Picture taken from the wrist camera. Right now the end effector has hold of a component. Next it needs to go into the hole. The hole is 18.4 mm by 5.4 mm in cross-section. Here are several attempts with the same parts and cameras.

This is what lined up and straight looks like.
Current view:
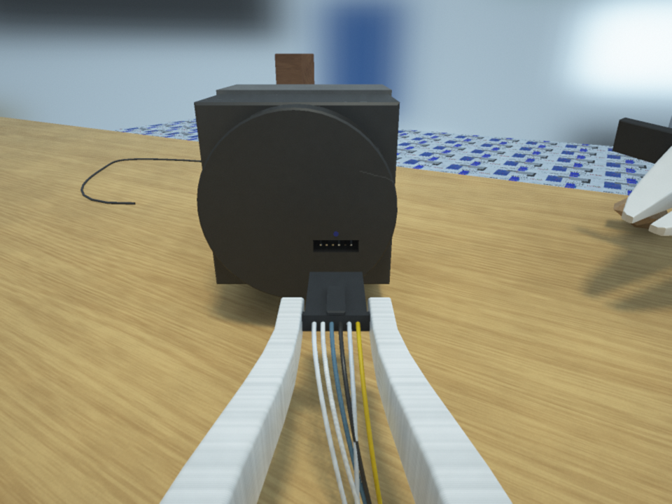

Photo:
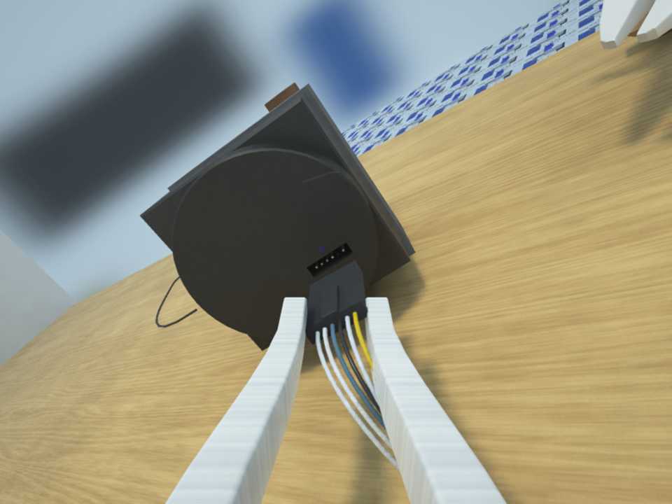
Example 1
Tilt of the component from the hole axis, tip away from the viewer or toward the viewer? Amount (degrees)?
Toward, 1°

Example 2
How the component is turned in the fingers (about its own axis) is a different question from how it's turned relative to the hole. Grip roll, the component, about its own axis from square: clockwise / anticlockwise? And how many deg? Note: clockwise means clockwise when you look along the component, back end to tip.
Anticlockwise, 31°
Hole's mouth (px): [329, 260]
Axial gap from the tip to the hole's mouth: 17.6 mm

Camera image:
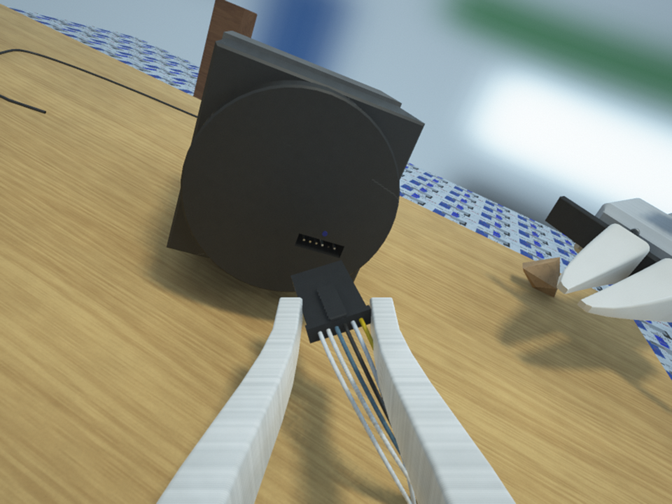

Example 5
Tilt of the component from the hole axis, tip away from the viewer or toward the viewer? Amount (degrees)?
Toward, 5°

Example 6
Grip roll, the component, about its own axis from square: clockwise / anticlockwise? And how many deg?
Anticlockwise, 10°
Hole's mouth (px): [319, 246]
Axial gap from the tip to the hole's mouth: 19.2 mm

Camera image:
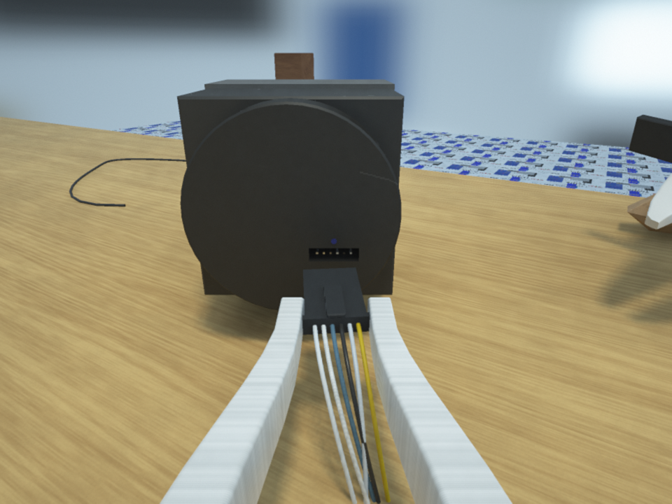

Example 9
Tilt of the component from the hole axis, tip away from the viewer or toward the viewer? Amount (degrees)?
Toward, 4°

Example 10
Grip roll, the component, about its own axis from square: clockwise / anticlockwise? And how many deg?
0°
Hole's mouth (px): [333, 254]
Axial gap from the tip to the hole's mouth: 11.9 mm

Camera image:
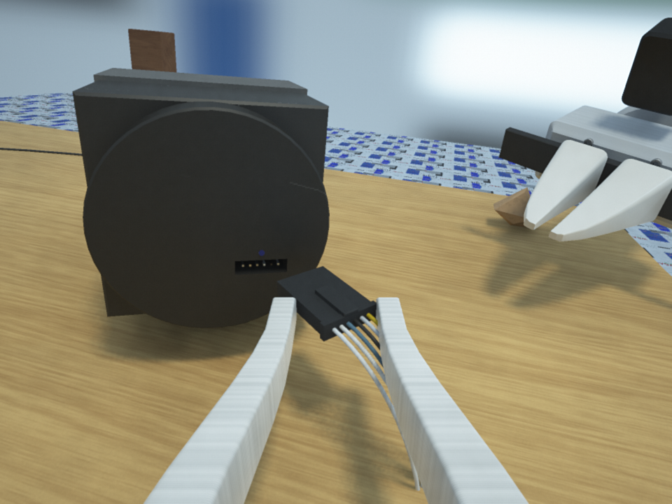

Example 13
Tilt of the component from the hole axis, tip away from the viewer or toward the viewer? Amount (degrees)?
Toward, 7°

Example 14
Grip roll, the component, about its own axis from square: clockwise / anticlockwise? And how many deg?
Clockwise, 2°
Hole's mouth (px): [261, 266]
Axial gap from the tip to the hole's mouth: 12.2 mm
